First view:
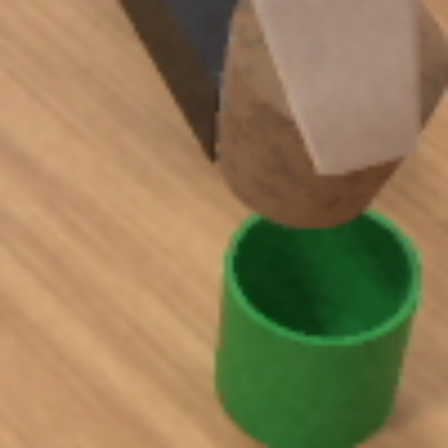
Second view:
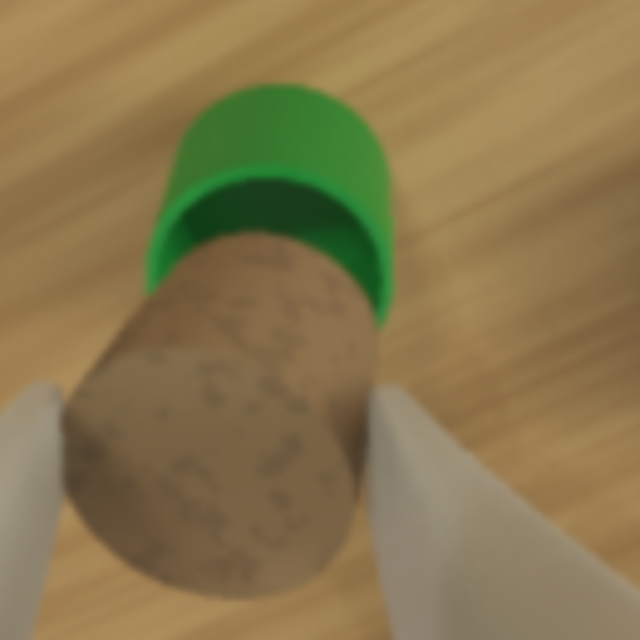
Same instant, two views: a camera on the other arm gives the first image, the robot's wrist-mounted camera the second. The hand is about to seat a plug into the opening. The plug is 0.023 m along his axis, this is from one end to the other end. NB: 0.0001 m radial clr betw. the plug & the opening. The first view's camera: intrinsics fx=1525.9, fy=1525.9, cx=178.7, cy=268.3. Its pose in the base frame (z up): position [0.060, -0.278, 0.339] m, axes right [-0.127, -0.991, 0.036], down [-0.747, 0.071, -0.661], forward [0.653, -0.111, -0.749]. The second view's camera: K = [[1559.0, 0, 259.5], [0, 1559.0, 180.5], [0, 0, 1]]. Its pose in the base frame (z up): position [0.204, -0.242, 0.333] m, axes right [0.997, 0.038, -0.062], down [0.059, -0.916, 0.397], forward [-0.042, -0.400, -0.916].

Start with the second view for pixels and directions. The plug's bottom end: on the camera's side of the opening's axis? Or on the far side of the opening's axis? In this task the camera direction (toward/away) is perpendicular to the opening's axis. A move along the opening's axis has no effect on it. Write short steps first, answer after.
The second view: leading end at (268, 332), opening at (269, 280)
The first view: leading end at (299, 157), opening at (322, 267)
Let g be the gap along the axis, d the offset away from the second view's camera, and s the offset to the right in the second view
s ≈ 0.5 mm
In the second view it looks 5.1 mm out along the axis: 0.46 g + 0.89 d = 5.1
In the first view it looks 13.8 mm out along the axis: 0.67 g + 0.18 d + 0.72 s = 13.8
Solving: g = 21.5 mm, d = -5.4 mm
Final answer: Camera's side

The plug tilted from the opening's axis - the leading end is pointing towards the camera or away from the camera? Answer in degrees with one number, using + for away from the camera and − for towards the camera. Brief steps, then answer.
Leading end at (268, 332)
20 mm back along its center line: (211, 457)
If it were straight, that would be at (254, 445)
The difference has a component of 20.4 px away from the camera
At about 9.73 px/mm, that's 20.4 / 9.73 = 2.1 mm
Its tail end leans asin(2.1 / 20) = 6° that way, so its leading end points towards the camera
Final answer: -6

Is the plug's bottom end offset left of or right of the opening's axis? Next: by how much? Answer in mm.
Right, 0.5 mm

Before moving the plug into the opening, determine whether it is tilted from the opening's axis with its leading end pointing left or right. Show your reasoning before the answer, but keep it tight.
Leading end at (268, 332)
20 mm back along its center line: (211, 457)
If it were straight, that would be at (254, 445)
The difference has a component of 41.4 px left
At about 11.5 px/mm, that's 41.4 / 11.5 = 3.6 mm
Its tail end leans asin(3.6 / 20) = 10° that way, so its leading end points right
Final answer: Right

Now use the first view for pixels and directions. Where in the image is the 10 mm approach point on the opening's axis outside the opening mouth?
(330, 219)

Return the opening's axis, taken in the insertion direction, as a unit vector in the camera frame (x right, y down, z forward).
[-0.04, 0.66, 0.75]

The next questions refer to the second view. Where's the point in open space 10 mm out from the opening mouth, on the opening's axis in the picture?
(263, 323)

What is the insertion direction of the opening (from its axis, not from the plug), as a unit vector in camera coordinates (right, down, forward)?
[0.06, -0.40, 0.92]

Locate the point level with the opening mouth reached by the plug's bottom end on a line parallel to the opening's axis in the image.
(279, 238)

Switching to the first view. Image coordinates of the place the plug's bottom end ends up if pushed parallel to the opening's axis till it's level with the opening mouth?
(284, 265)

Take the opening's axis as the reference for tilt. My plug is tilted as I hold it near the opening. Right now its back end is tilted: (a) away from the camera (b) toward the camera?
b

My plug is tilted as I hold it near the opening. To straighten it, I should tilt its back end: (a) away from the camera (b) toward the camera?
a

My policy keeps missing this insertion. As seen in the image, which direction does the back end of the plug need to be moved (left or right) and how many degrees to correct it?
Left, 8 degrees

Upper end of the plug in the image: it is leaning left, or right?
right
